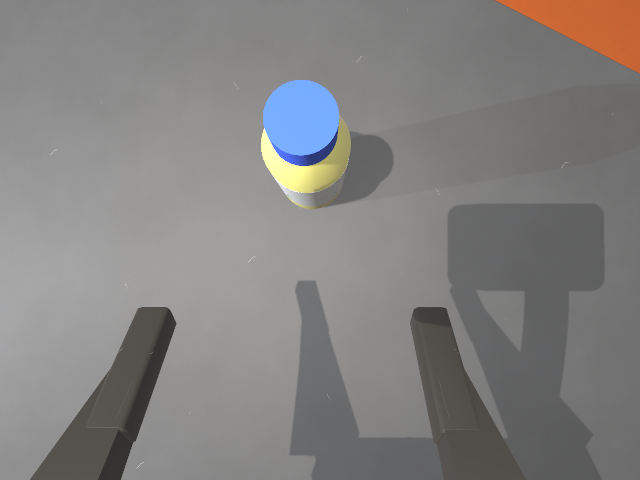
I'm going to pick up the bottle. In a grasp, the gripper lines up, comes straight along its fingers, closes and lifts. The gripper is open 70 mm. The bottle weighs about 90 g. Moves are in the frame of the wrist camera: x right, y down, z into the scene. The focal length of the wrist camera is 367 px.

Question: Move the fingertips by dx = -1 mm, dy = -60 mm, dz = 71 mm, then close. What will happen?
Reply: It's held firmly, and lifts cleanly.
